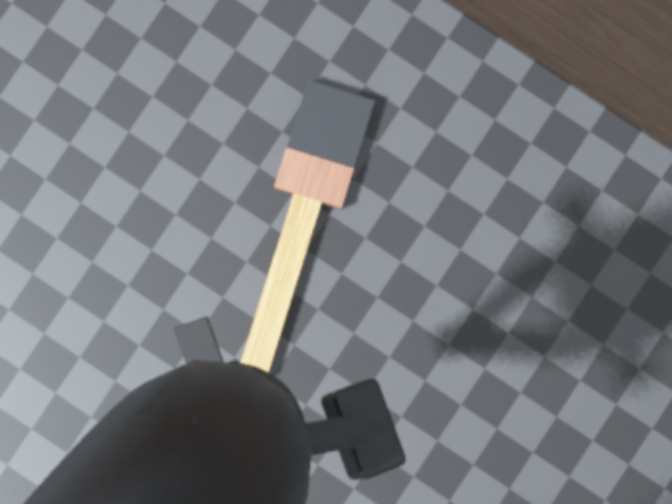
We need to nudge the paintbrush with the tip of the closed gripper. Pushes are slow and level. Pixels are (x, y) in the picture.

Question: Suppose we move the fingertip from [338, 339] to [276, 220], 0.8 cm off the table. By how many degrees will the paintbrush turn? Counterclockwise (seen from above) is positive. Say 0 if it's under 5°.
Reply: -27
